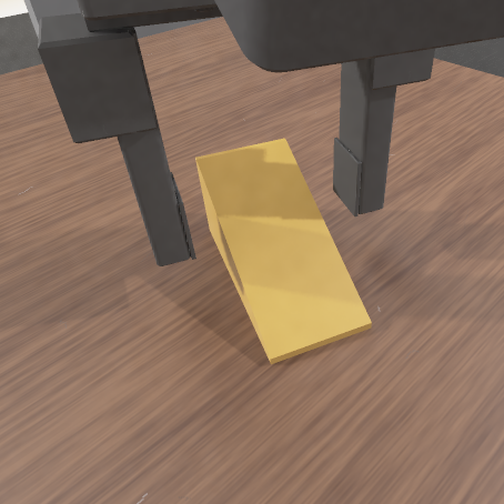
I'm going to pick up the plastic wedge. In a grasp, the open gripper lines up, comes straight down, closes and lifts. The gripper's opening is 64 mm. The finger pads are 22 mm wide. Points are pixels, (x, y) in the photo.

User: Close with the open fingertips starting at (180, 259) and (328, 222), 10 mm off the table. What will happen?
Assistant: It's held firmly, and lifts cleanly.
